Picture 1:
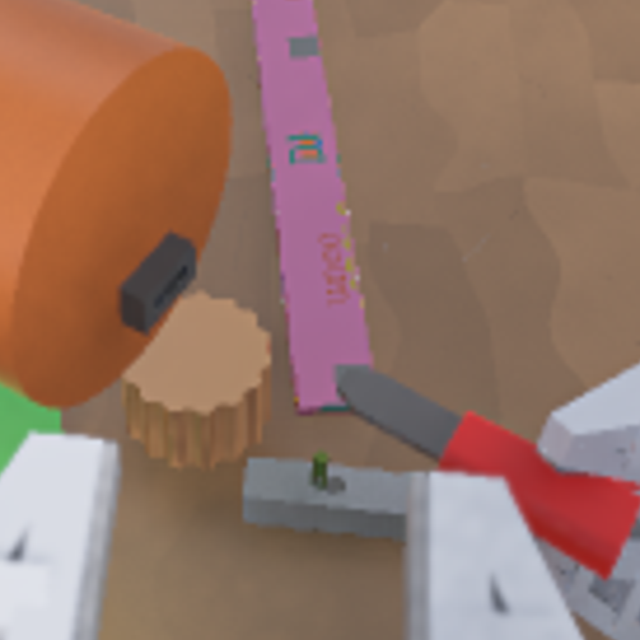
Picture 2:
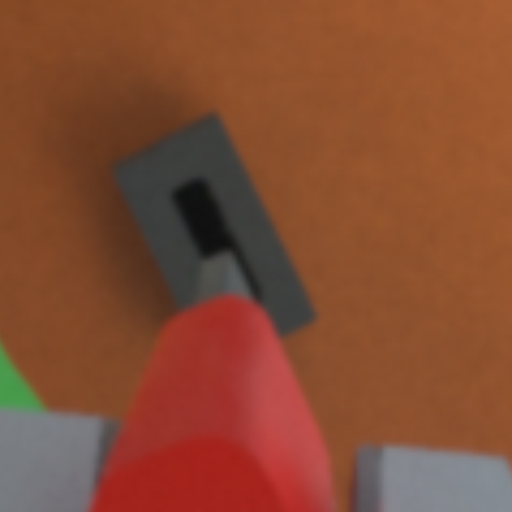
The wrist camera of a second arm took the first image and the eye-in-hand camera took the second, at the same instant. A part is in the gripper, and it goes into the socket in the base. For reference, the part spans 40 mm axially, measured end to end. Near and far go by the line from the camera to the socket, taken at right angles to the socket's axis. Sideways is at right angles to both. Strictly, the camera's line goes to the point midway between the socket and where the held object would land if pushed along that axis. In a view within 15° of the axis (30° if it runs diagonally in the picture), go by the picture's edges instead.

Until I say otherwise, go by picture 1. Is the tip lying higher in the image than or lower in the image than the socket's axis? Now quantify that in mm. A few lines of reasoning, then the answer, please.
Tip at (341, 378), socket at (170, 288)
Gap along the axis ≈ 27.8 mm
Pushed straight in, it lands at (166, 294)
Its miss has a component of 7.7 px toward the bottom of the picture
Scale that way ≈ 7.32 px/mm
Offset = 7.7 / 7.32 = 1.1 mm
So: 1.1 mm lower
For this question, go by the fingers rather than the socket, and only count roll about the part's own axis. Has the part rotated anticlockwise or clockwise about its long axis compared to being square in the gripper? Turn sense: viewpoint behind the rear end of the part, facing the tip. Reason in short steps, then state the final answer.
Across its tip, its midline runs from (335, 387) to (347, 370)
Square in the fingers, that would run from (337, 382) to (345, 375)
So it's rolled about 29° anticlockwise
So: Anticlockwise
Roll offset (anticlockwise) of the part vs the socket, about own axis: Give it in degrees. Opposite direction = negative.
-2
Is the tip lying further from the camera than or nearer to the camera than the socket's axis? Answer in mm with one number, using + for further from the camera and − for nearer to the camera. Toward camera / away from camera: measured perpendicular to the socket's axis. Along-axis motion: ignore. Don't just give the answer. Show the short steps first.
Tip at (341, 378), socket at (170, 288)
Gap along the axis ≈ 27.8 mm
Pushed straight in, it lands at (166, 294)
Its miss has a component of 1.6 px nearer to the camera
Scale that way ≈ 2.87 px/mm
Offset = 1.6 / 2.87 = 0.6 mm
So: -0.6
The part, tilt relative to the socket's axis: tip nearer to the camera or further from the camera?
Nearer
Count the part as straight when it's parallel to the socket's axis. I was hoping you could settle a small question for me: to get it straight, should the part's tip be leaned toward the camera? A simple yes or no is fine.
No
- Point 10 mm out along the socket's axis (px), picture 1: (231, 317)
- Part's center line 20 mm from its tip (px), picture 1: (480, 457)
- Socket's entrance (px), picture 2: (216, 246)
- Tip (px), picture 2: (249, 308)
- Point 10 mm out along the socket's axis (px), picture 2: (231, 272)
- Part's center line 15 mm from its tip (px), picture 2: (242, 398)
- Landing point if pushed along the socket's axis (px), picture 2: (204, 228)
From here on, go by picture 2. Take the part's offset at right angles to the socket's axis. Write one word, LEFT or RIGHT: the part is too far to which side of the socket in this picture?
LEFT
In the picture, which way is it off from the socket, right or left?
left
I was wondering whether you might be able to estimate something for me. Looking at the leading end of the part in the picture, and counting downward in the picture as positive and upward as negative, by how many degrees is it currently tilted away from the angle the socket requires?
-5°
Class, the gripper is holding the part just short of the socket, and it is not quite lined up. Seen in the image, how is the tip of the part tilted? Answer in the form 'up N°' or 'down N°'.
up 5°
